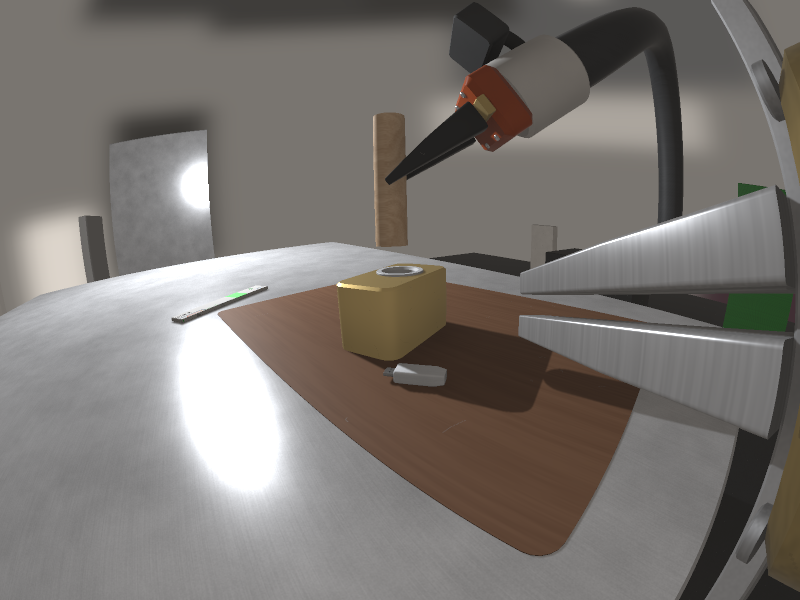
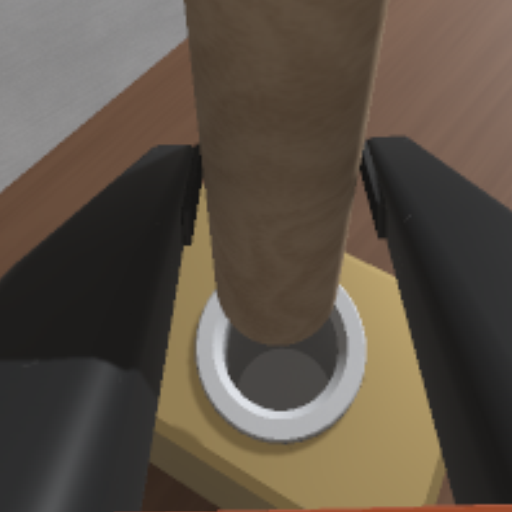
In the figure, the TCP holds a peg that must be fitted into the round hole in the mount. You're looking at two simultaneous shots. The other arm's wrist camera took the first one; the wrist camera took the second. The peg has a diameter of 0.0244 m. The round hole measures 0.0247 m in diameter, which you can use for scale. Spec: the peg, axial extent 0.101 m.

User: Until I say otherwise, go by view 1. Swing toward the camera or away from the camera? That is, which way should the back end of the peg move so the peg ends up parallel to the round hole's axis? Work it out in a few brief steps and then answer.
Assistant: If it were straight, the peg would be seen about 84° from end-on
It's seen about 86° from end-on
Its back end leans 86 - 84 = 2° away from the camera, so its leading end points toward the camera
Answer: Toward
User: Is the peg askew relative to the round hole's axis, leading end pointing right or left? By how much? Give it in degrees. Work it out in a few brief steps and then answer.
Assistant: Leading end at (391, 245)
50 mm back along its center line: (390, 180)
If it were straight, that would be at (389, 180)
The difference has a component of 1.0 px right
At about 1.33 px/mm, that's 1.0 / 1.33 = 0.8 mm
Its back end leans asin(0.8 / 50) = 1° that way, so its leading end points left
Answer: Left, 1°
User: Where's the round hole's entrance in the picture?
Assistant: (399, 269)
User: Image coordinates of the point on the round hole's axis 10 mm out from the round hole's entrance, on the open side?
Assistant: (399, 257)
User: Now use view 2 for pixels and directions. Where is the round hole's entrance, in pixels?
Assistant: (279, 342)
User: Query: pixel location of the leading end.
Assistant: (276, 279)
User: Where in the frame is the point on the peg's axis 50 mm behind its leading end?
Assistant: (280, 151)
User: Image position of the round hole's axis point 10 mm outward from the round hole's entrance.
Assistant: (278, 324)
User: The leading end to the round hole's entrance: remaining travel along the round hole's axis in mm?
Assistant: 19.2 mm
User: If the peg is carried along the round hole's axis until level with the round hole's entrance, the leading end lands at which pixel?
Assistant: (279, 315)
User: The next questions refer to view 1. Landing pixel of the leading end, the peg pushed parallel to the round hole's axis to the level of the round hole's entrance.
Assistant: (392, 270)
